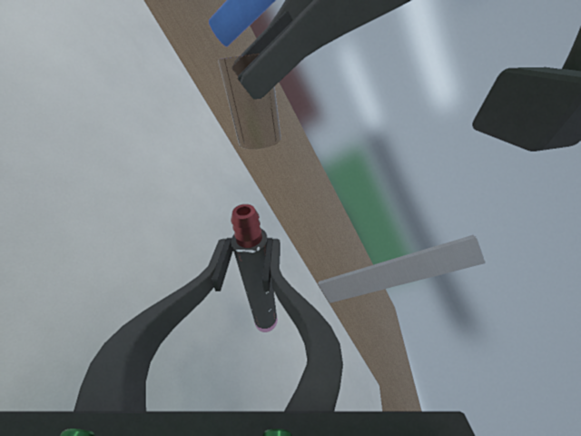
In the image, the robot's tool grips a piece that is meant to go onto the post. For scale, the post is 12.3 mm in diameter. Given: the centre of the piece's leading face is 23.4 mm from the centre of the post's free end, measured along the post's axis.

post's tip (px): [243, 211]
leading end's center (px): [260, 141]
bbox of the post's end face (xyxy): [232, 203, 255, 218]
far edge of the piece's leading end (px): [258, 135]
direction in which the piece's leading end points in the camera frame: [0.10, 0.78, 0.62]
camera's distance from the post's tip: 9.2 cm
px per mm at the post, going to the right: 2.5
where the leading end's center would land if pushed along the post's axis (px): [265, 190]
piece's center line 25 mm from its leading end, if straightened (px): [251, 63]
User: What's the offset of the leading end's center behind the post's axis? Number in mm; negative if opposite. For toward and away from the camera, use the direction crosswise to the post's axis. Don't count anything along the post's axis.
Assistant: +12.3
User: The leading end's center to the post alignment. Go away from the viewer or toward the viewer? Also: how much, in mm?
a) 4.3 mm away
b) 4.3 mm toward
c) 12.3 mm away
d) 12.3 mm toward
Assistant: d
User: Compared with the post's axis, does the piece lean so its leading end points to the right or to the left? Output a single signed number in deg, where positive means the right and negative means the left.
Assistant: +4
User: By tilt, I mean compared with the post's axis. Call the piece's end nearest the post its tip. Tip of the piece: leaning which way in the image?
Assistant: Right
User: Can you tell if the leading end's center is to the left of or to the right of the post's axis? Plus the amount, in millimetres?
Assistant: right, 10.7 mm
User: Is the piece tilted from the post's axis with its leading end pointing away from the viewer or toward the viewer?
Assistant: toward
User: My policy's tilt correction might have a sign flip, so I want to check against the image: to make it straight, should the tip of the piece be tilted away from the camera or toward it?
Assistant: The tip should be tilted away from the camera.
